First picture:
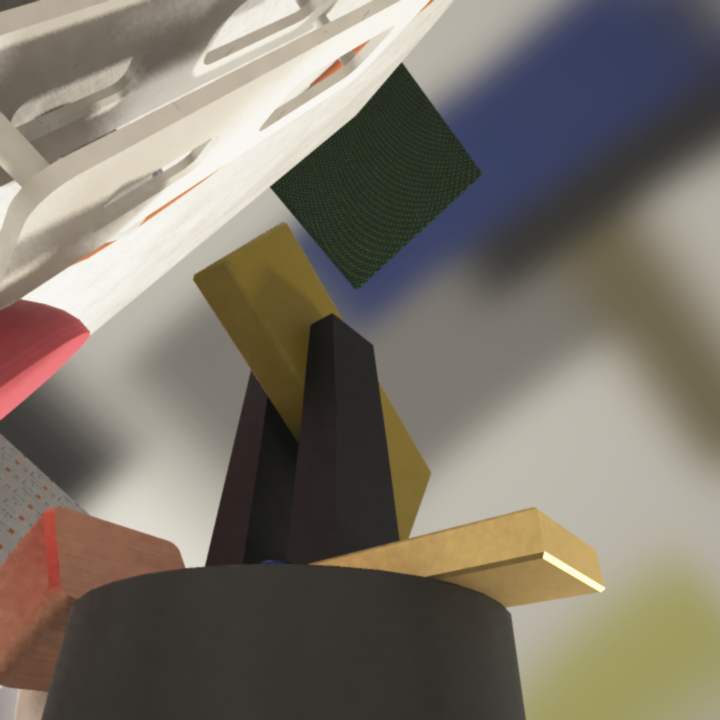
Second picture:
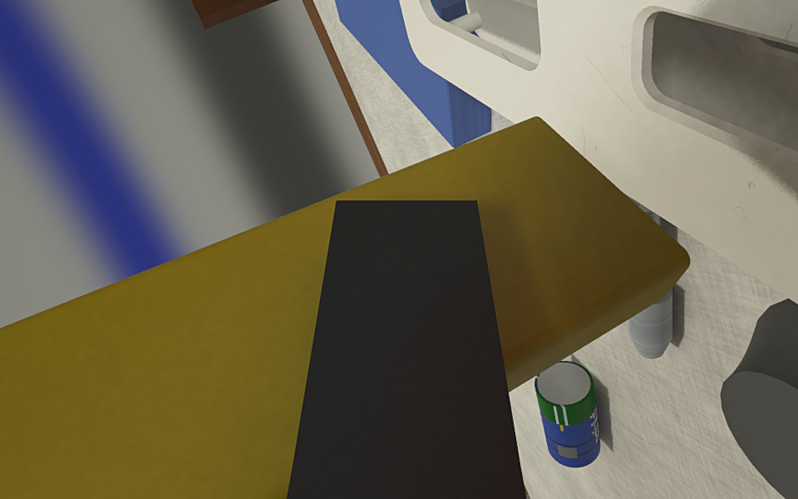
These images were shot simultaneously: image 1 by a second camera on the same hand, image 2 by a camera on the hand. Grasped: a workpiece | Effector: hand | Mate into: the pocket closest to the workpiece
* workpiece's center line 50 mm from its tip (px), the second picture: [207, 393]
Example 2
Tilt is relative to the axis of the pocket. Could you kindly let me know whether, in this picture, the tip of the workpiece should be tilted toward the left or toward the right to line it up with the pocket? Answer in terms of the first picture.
The tip should be tilted toward the left.
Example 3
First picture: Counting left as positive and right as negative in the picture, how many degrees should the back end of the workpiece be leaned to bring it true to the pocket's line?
-10.1°
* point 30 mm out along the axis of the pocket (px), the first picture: [259, 296]
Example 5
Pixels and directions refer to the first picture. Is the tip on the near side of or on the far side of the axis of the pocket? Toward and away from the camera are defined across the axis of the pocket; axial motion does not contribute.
near side
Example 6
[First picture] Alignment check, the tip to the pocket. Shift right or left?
left
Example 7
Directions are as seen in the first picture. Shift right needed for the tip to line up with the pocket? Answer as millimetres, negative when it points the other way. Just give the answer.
-4
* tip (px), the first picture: [241, 246]
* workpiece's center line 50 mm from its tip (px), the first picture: [363, 446]
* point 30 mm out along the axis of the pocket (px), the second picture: [524, 191]
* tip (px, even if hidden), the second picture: [597, 201]
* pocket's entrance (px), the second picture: [727, 88]
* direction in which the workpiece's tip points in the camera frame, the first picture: [-0.48, -0.83, -0.27]
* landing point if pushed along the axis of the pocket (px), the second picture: [721, 136]
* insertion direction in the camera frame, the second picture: [0.88, -0.44, 0.18]
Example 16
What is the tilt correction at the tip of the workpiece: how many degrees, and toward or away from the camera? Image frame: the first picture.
2.7° away from the camera
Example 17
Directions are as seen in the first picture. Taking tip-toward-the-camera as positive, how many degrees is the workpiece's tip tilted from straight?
2.7 degrees
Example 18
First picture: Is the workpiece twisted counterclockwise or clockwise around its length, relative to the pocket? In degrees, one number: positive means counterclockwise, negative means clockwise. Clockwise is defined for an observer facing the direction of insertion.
-18.0
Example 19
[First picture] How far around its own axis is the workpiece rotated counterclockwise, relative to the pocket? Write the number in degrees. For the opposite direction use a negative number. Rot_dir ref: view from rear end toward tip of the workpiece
-18.0
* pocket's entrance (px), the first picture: [158, 182]
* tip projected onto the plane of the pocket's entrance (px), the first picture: [170, 164]
